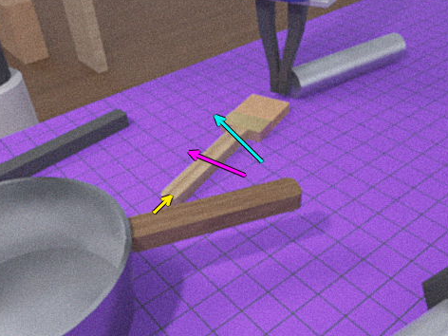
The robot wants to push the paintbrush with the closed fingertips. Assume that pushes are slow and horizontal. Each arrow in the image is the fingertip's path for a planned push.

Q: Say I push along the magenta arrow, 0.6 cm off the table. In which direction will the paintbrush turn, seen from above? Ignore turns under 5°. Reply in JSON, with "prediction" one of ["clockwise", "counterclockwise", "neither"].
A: {"prediction": "clockwise"}
